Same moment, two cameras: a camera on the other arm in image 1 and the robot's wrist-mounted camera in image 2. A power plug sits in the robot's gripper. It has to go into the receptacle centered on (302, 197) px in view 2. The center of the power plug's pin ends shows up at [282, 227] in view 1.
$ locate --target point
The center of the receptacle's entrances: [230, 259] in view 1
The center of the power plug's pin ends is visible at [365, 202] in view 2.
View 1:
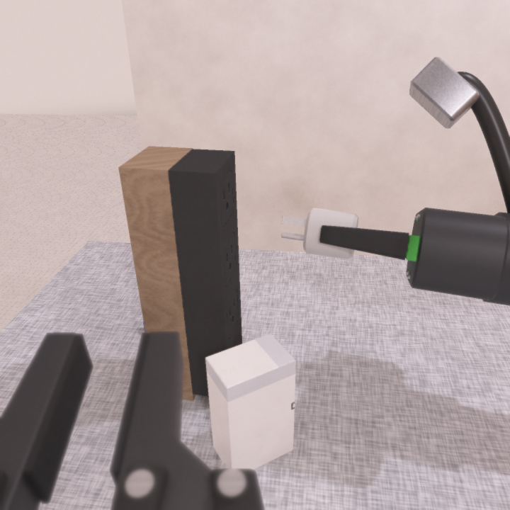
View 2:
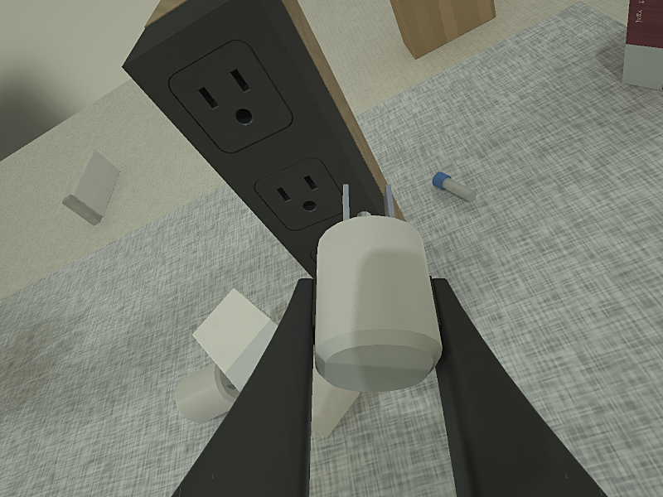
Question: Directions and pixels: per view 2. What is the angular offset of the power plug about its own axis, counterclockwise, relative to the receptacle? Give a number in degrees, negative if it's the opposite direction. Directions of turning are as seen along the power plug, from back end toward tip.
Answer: -26
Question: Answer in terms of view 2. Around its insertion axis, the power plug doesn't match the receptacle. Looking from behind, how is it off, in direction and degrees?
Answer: Clockwise by 26°
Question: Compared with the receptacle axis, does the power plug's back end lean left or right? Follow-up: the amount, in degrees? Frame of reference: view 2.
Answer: Left, 4°
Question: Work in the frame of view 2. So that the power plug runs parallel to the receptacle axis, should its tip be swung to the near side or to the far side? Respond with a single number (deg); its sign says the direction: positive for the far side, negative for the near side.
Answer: 3
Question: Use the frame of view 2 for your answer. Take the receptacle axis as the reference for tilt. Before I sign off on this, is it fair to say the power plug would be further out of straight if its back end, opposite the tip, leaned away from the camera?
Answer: Yes
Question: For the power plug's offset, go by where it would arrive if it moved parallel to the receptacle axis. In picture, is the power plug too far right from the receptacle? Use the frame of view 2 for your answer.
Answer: Yes
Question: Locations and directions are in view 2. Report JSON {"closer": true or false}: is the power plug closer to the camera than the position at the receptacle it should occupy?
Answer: {"closer": true}
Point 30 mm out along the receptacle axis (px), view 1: [270, 263]
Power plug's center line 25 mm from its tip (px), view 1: [315, 231]
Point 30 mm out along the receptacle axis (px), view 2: [304, 251]
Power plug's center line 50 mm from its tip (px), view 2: [375, 353]
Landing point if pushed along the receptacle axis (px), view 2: [353, 141]
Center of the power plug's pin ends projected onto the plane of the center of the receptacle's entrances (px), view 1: [239, 223]
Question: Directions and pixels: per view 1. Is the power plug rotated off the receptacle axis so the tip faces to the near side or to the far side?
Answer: Far side
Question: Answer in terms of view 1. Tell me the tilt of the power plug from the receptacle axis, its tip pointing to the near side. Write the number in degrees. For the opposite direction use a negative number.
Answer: -4
